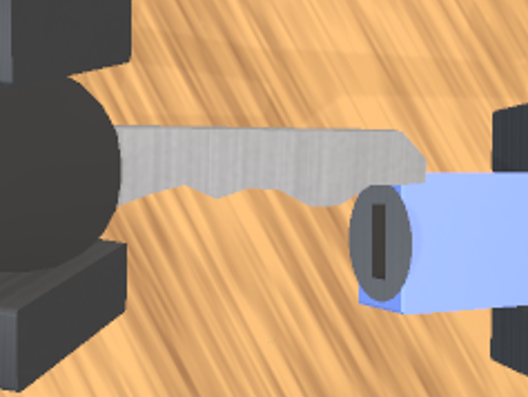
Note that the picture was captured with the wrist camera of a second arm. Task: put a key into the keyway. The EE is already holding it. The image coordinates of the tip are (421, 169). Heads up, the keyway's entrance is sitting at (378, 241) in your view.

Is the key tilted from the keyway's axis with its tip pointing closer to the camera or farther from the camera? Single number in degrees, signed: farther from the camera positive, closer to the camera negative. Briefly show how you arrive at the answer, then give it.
If it were straight, the key would be seen about 56° from end-on
It's seen about 67° from end-on
Its rear end leans 67 - 56 = 11° farther from the camera, so its tip points closer to the camera
Answer: -11
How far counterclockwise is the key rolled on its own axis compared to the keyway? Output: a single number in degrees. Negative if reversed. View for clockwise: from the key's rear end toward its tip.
-9
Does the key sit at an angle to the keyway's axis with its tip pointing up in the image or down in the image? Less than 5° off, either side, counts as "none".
none
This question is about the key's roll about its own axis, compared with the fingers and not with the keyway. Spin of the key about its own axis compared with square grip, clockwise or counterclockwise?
counterclockwise
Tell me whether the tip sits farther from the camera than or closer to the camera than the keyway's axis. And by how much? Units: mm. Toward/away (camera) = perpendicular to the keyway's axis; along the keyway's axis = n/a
9.9 mm closer
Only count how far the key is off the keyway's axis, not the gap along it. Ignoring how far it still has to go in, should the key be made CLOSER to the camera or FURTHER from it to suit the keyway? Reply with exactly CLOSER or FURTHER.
FURTHER
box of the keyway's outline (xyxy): [371, 203, 385, 279]
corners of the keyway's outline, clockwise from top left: (372, 203), (385, 204), (385, 279), (371, 277)
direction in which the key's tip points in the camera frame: [0.96, -0.01, 0.27]
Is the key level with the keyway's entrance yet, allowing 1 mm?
yes
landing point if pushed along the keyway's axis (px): (424, 169)
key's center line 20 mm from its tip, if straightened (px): (254, 168)
